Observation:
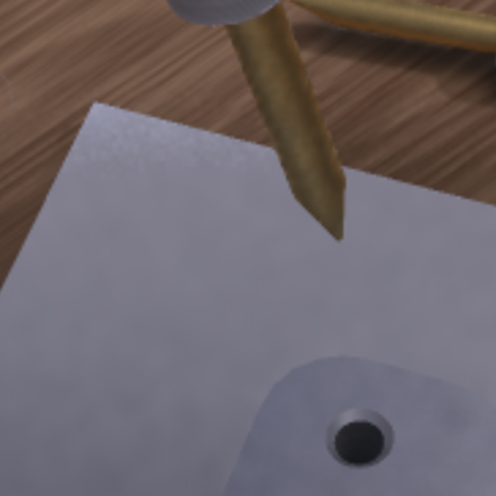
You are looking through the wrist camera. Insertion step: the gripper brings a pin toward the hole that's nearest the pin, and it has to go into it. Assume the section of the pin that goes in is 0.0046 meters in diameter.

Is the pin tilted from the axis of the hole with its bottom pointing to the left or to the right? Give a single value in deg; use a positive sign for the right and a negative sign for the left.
14.8

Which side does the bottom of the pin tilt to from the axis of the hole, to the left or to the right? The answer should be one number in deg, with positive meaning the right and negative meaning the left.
14.8

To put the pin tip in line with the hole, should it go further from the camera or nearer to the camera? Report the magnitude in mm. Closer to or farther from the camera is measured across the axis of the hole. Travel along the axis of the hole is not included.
5 mm nearer

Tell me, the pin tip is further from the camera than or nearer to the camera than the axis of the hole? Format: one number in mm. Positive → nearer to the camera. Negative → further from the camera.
-5

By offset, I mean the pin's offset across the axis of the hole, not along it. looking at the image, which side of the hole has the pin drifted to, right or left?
left

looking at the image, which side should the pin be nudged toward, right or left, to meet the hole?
right

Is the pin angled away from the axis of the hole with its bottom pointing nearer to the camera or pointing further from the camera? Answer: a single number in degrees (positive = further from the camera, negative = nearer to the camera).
-5.7

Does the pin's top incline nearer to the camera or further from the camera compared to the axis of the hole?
Further
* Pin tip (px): [339, 237]
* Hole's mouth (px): [359, 438]
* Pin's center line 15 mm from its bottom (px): [293, 118]
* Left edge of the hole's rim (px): [334, 437]
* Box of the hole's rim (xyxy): [334, 416, 384, 460]
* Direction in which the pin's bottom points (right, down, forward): [0.37, 0.45, 0.81]
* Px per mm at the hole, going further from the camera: 8.8
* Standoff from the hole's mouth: 26 mm
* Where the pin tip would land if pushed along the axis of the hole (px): [337, 392]
